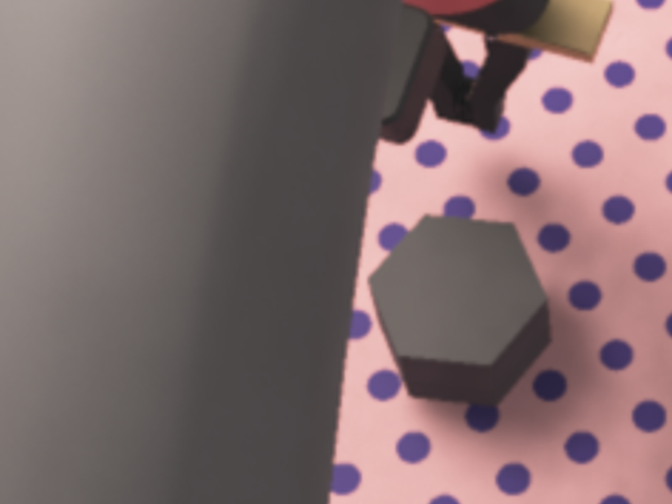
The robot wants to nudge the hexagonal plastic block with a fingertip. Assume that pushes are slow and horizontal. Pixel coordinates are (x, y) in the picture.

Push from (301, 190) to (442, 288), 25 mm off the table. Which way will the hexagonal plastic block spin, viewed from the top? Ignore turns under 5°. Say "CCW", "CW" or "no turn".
no turn
